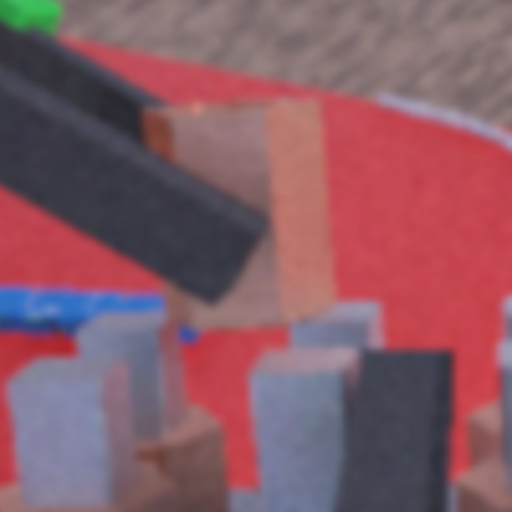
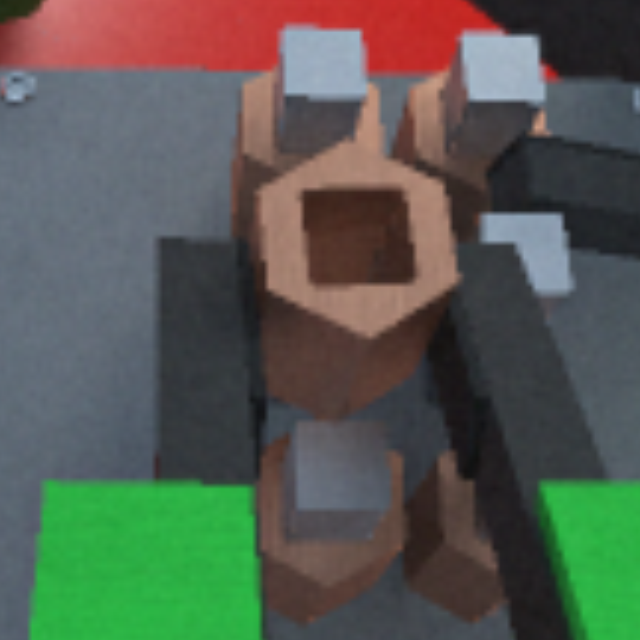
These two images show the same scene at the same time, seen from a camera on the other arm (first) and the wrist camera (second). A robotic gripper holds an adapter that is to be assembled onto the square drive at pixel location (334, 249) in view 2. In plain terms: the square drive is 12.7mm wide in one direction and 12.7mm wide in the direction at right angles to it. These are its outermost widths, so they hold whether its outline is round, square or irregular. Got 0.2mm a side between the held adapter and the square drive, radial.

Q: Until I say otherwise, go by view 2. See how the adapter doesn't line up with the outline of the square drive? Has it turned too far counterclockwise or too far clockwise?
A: counterclockwise

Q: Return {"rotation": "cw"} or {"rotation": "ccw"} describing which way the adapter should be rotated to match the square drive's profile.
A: {"rotation": "cw"}

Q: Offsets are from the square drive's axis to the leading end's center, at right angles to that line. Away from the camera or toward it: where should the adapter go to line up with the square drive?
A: Away from it

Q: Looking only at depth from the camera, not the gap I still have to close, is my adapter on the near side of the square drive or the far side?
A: It's on the near side.

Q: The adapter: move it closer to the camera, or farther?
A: Farther
